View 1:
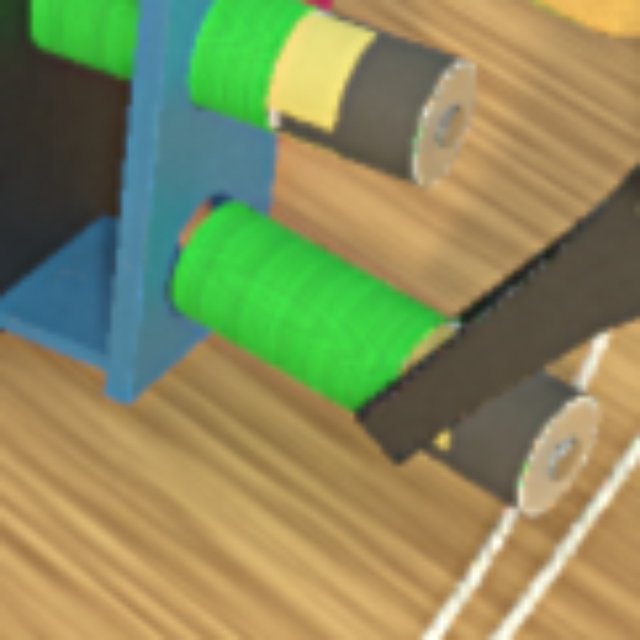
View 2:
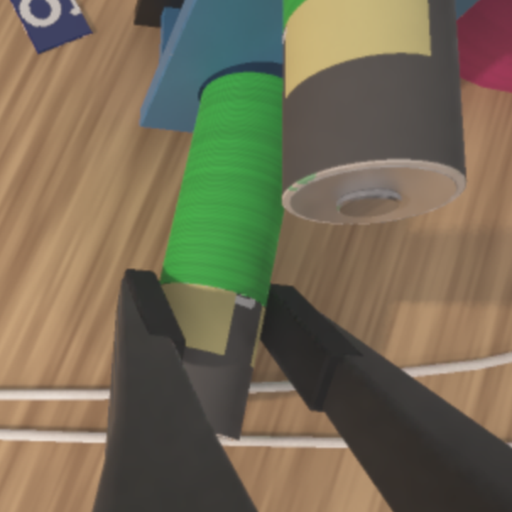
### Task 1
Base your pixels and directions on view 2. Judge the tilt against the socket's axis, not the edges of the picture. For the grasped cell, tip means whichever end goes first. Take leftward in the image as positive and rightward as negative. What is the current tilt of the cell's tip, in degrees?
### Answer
-9°
